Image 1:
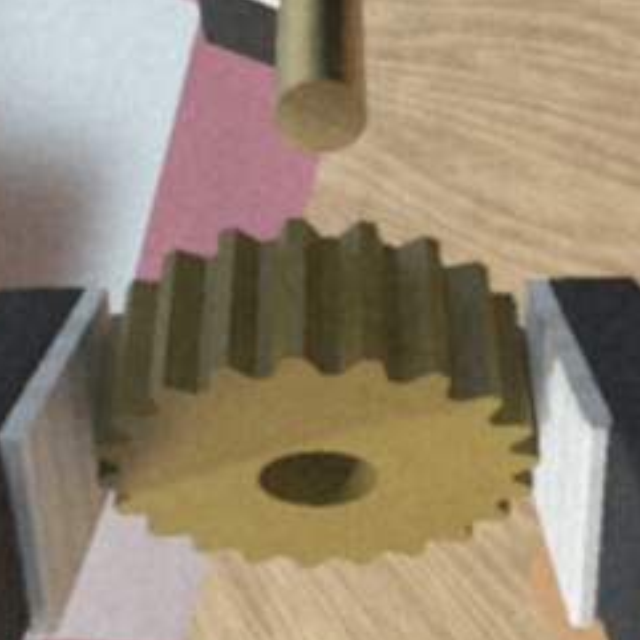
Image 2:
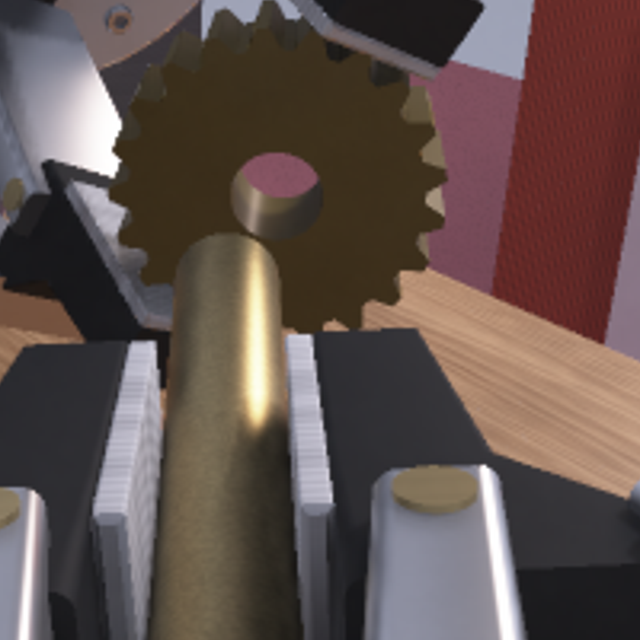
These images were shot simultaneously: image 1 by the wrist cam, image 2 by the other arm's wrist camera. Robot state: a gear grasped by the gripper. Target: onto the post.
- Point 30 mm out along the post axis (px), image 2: [228, 160]
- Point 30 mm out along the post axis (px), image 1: [319, 342]
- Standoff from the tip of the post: 26.0 mm
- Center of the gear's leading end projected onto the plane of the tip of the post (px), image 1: [319, 162]
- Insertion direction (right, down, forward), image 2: [0.03, 0.52, -0.86]
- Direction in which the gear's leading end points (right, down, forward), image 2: [-0.04, 0.48, -0.88]
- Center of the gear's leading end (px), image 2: [276, 197]

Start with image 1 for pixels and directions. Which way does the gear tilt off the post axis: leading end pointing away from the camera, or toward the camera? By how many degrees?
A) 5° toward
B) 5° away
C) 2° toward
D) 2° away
A

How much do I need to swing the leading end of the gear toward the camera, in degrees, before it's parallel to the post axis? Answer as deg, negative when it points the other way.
-5
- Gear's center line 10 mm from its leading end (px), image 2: [280, 166]
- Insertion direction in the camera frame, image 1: [-0.02, -0.76, 0.65]
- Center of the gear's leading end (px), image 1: [318, 351]

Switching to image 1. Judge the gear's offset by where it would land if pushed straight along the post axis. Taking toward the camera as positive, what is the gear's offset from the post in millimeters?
-6.1 mm

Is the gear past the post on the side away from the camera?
Yes
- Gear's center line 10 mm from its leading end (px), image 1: [318, 446]
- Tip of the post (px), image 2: [227, 280]
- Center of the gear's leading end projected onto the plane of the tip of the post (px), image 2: [284, 306]
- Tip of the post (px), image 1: [320, 117]
